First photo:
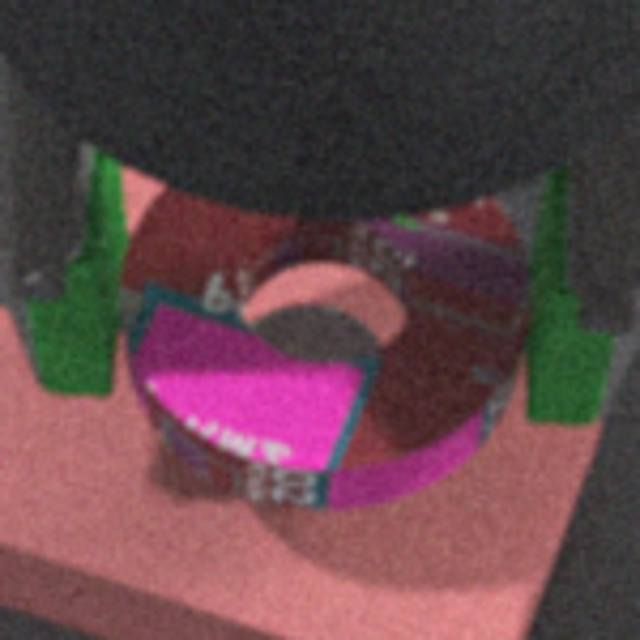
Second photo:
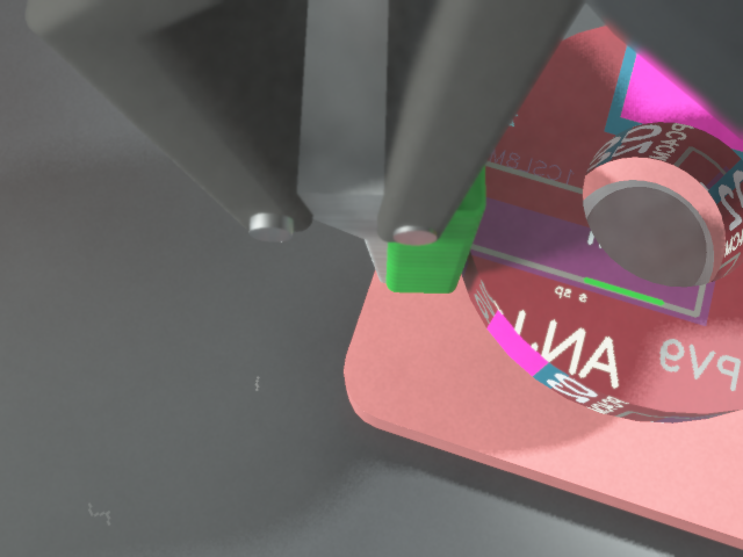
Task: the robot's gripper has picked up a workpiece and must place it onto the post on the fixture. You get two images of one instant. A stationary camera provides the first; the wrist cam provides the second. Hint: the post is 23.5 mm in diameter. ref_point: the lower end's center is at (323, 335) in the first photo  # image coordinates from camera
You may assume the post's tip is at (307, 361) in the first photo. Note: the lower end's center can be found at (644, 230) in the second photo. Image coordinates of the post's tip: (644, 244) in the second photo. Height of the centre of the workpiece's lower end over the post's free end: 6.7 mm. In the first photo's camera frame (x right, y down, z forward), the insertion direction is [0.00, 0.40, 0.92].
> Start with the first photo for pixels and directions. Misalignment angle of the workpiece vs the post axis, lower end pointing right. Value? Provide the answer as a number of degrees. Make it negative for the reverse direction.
0

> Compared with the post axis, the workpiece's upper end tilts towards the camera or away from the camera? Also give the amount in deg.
Towards, 1 degree

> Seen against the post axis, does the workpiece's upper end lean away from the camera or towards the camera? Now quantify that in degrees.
Towards, 1 degree

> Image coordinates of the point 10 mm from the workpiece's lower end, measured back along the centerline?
(325, 294)

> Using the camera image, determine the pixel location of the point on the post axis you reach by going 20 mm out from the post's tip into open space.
(308, 278)

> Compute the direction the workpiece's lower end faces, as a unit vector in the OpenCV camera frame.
[-0.01, 0.38, 0.93]

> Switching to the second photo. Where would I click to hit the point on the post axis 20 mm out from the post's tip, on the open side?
(696, 197)

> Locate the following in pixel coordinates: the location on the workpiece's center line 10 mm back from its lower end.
(668, 205)

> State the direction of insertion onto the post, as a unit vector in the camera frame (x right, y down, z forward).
[0.00, 0.27, 0.96]

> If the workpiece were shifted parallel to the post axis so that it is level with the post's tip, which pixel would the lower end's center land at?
(629, 244)

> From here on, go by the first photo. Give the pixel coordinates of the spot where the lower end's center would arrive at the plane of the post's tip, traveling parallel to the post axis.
(323, 362)

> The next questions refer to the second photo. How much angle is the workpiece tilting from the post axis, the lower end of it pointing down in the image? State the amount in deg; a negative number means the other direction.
1
